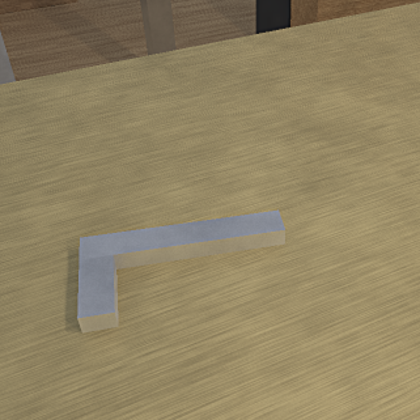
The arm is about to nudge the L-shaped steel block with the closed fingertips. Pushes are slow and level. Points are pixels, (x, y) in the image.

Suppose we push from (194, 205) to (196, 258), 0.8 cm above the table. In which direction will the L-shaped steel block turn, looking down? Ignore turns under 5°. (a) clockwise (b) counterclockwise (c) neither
a
